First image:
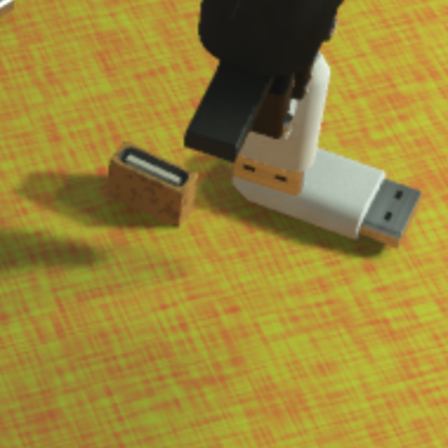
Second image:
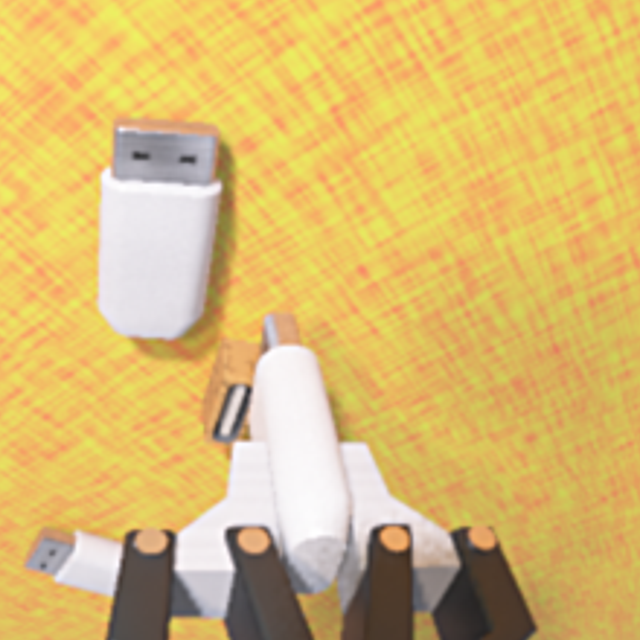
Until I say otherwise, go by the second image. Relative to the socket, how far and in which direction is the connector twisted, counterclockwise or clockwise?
It's twisted 9° counterclockwise.
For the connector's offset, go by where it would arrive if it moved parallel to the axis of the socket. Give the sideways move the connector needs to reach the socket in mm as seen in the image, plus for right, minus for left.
-10.9 mm
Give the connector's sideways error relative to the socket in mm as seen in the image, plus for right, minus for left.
+10.9 mm
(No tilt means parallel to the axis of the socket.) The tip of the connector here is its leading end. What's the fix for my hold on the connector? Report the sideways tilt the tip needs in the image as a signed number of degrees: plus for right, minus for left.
2°
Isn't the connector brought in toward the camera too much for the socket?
Yes
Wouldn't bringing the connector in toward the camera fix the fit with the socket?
No
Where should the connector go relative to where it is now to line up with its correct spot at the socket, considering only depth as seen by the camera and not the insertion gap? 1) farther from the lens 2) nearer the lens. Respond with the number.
1
